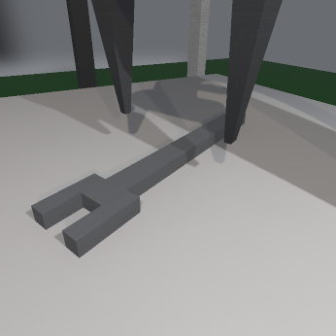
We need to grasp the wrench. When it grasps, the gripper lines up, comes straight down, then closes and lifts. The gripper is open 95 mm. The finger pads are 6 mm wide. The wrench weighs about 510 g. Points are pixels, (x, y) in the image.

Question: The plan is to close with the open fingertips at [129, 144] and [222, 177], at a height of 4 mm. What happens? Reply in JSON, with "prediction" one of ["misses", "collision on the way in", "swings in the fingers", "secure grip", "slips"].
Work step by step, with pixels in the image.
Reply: Way in: clear.
The fingers overlap it by 8 mm from their tips.
Width at the pads: 19 mm
Once gripped, the pads press on it head-on.
Weight: about 510 g
Center of mass: [172, 156], 1 mm horizontally from the middle of where it's gripped
The pads can hold that.
Answer: {"prediction": "secure grip"}
